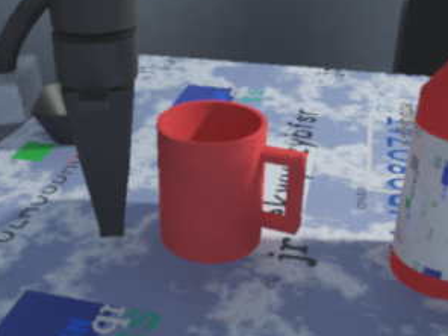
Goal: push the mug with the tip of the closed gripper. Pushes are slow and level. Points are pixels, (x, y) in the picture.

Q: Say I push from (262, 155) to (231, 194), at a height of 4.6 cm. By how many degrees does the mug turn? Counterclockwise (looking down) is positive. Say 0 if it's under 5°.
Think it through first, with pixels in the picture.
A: In the picture, it goes mostly down.
The center of mass is at (219, 189). Projected to the push's height, it's at (219, 180).
The push's line passes right of the center of mass.
Pushing down, right of the center of mass, turns it clockwise.
Answer: -37
